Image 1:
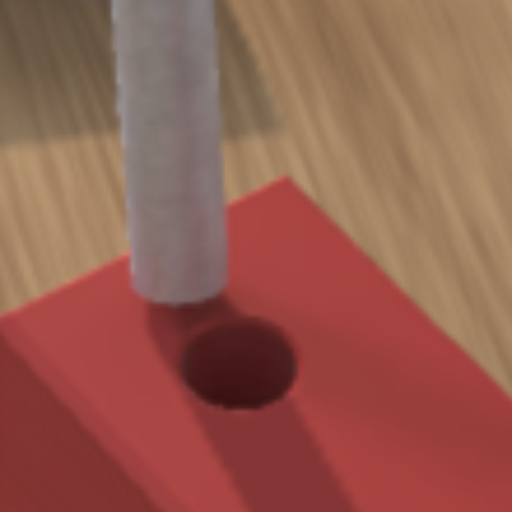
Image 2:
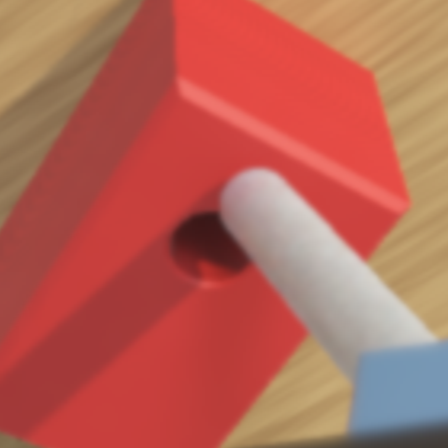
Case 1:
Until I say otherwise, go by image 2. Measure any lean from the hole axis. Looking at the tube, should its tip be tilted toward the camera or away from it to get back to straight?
toward
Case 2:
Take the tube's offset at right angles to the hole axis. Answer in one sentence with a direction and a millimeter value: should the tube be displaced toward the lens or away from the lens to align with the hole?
It should be displaced 7.7 mm away from the lens.
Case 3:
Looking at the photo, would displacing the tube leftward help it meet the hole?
Yes
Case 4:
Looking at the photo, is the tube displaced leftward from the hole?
No
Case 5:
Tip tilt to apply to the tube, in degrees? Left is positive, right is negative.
-14°
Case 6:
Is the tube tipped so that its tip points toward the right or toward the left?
Its tip points toward the left.
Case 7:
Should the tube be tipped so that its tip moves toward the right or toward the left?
Its tip should move toward the right.
